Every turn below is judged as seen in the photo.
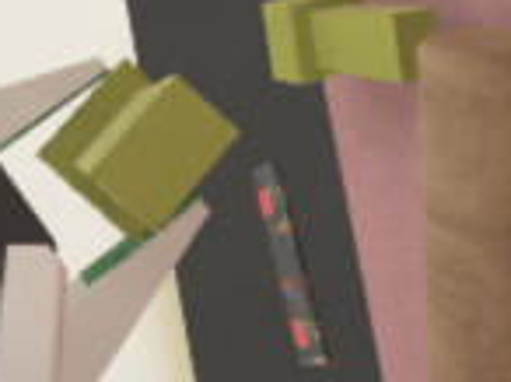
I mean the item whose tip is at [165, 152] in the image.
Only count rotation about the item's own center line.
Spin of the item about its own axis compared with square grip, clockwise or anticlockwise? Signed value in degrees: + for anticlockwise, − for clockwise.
12.4
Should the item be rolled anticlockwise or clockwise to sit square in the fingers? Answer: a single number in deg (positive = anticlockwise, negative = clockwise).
-12.4
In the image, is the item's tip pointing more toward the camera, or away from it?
toward
